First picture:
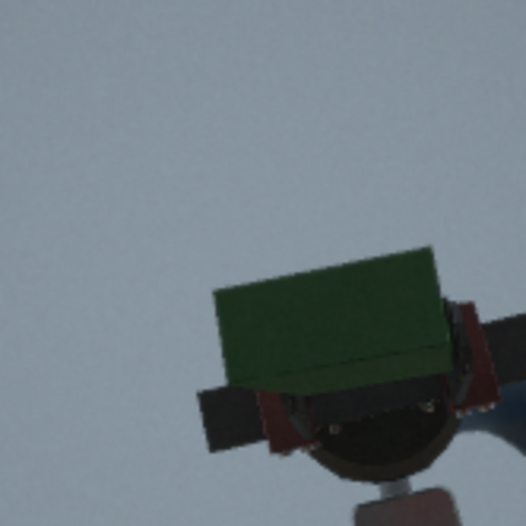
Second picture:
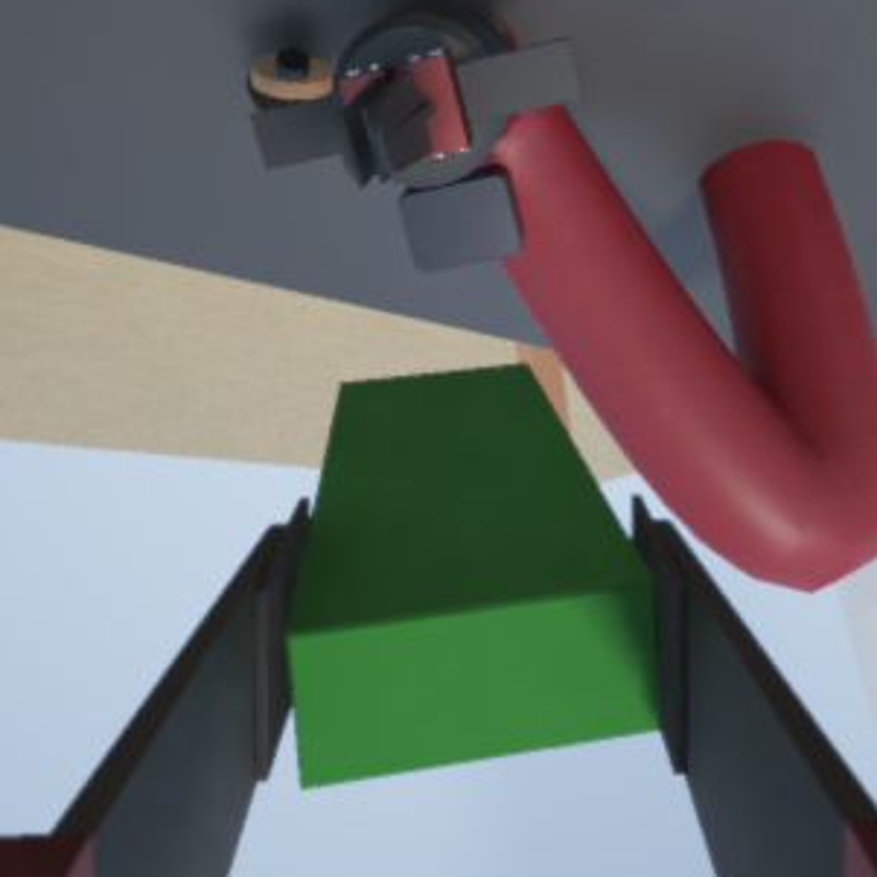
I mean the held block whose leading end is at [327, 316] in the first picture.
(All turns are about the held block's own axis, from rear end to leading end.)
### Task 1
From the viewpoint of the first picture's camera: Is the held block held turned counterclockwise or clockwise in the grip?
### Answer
Clockwise

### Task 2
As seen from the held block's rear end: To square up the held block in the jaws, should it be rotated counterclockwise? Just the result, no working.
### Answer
No

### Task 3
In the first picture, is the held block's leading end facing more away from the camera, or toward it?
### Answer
Toward
